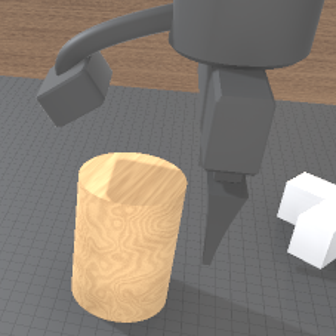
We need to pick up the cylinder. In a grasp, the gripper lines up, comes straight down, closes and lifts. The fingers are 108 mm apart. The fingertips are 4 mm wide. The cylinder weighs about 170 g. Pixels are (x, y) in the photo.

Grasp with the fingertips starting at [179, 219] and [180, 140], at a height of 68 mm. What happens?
A finger hits the cylinder on the way in.
